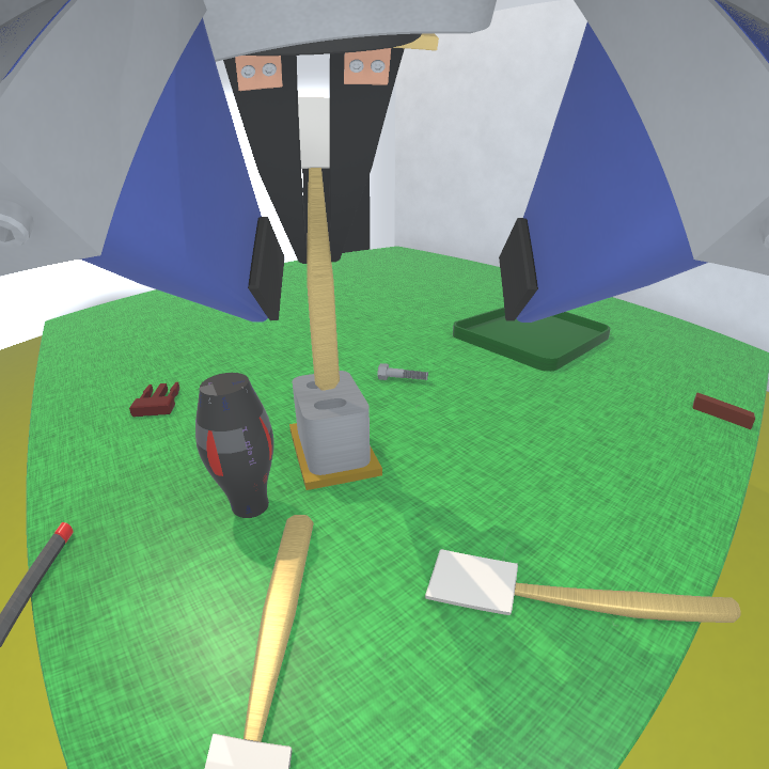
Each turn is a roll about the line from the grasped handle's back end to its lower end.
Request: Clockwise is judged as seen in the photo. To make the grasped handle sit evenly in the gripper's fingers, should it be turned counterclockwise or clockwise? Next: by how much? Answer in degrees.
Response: Clockwise, 16°
